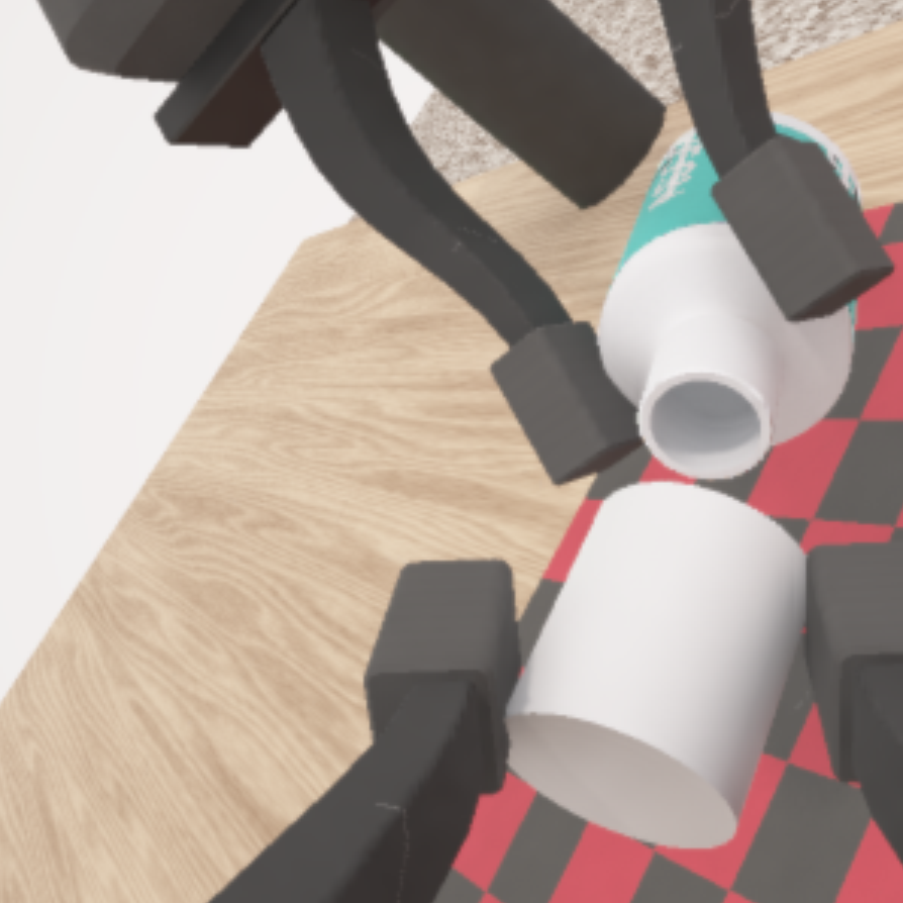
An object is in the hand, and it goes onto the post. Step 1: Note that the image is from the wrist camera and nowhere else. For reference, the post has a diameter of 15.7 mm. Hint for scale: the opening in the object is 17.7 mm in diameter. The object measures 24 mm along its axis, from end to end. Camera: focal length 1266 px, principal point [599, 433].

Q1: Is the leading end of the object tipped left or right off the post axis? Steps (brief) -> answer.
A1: Leading end at [704, 554]
20 mm back along its center line: [630, 739]
If it were straight, that would be at [672, 714]
The difference has a component of 35.7 px left
At about 11.96 px/mm, that's 35.7 / 11.96 = 3.0 mm
Its back end leans asin(3.0 / 20) = 9° that way, so its leading end points right
So: Right
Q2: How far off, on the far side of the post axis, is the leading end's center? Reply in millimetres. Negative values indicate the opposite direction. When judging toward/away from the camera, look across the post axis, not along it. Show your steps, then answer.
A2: Leading end at [704, 554], post at [704, 427]
Gap along the axis ≈ 27.6 mm
Pushed straight on, it lands at [737, 392]
Its miss has a component of 40.6 px towards the camera
Scale that way ≈ 7.2 px/mm
Offset = 40.6 / 7.2 = 5.6 mm
So: -5.6
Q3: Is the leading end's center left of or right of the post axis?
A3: Right
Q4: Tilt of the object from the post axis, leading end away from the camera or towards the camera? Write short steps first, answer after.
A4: If it were straight, the object would be seen about 42° from end-on
It's seen about 58° from end-on
Its back end leans 58 - 42 = 16° away from the camera, so its leading end points towards the camera
So: Towards
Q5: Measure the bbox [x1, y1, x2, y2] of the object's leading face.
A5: [598, 480, 816, 621]
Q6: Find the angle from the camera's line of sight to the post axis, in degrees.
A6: 36°
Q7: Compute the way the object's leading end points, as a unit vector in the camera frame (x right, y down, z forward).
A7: [0.37, -0.74, 0.57]
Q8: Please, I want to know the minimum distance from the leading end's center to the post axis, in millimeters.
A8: 6.3 mm
